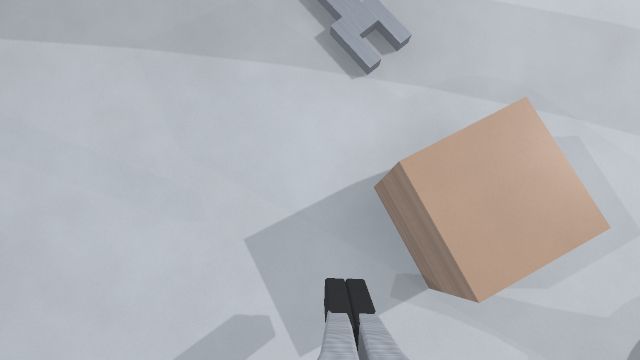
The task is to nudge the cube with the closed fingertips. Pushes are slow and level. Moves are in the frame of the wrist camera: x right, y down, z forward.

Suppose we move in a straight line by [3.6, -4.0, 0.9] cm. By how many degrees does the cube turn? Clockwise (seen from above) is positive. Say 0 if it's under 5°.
23

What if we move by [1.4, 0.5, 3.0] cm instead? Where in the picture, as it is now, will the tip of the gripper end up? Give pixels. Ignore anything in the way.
[369, 283]

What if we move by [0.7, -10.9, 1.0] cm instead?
[359, 22]

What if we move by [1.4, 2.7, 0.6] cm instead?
[378, 353]
